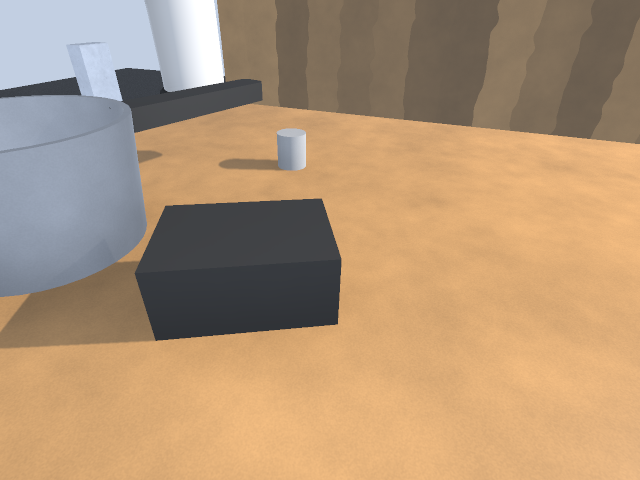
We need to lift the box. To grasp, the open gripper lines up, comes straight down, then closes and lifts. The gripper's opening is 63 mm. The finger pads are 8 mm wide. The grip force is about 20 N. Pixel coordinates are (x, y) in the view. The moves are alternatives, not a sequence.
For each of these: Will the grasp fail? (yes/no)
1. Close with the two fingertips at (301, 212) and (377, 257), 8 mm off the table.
yes
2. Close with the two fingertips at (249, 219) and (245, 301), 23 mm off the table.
no
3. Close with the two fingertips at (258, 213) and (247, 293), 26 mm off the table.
no
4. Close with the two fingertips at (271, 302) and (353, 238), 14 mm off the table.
yes
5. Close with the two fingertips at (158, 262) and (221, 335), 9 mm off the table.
yes
